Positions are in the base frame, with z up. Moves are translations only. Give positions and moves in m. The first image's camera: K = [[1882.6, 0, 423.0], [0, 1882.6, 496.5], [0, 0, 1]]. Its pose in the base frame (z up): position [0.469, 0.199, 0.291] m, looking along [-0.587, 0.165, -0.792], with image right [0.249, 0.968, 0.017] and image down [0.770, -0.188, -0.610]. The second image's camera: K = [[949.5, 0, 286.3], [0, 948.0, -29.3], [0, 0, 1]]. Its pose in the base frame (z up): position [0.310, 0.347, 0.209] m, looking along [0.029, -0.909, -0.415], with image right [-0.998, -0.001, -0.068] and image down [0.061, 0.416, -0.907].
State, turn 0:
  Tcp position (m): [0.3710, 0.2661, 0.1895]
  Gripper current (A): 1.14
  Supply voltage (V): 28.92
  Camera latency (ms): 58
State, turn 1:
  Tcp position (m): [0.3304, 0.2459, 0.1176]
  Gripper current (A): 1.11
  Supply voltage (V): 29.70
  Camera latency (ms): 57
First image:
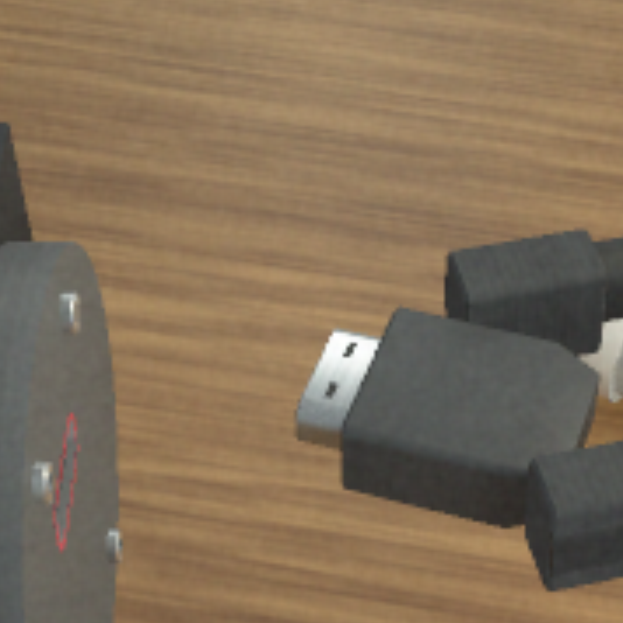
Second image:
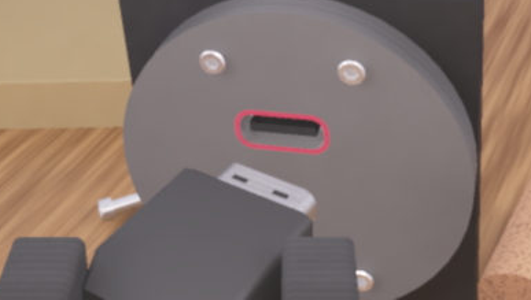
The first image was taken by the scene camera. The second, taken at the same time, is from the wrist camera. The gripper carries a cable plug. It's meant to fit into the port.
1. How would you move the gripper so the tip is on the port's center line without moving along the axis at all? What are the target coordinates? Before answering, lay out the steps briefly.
Now at [0.3304, 0.2459, 0.1176]
Move by [0.0072, -0.0019, -0.0106]
x: 0.3304 + 0.0072 = 0.3376
y: 0.2459 - 0.0019 = 0.2440
z: 0.1176 - 0.0106 = 0.1070
Final answer: [0.3376, 0.2440, 0.1070]
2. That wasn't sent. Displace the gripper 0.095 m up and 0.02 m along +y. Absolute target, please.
[0.3304, 0.2659, 0.2126]
